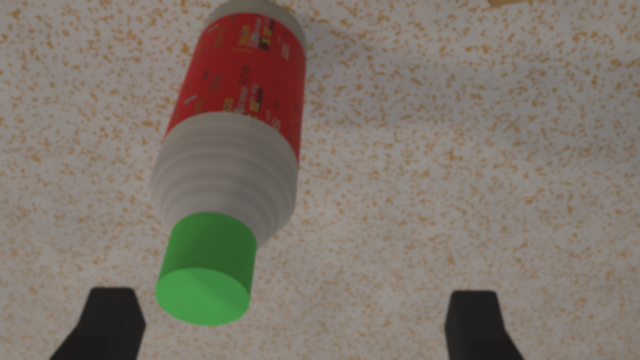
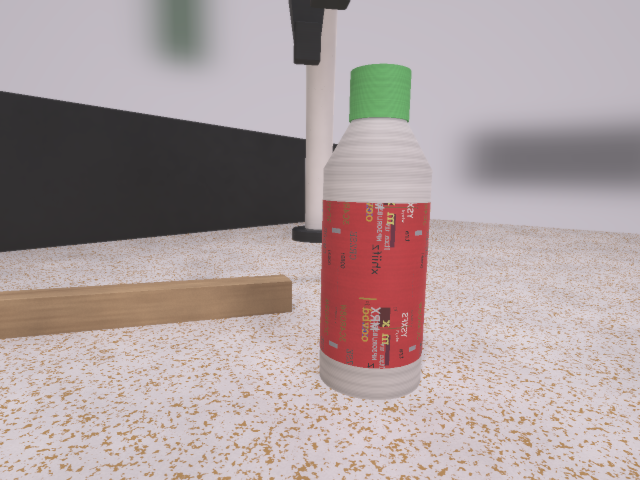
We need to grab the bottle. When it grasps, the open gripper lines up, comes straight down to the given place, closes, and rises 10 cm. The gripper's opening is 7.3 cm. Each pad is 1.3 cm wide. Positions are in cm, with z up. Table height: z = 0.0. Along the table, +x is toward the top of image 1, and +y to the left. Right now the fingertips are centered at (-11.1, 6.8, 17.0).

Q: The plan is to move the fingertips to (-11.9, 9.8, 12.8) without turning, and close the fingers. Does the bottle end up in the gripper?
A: No.
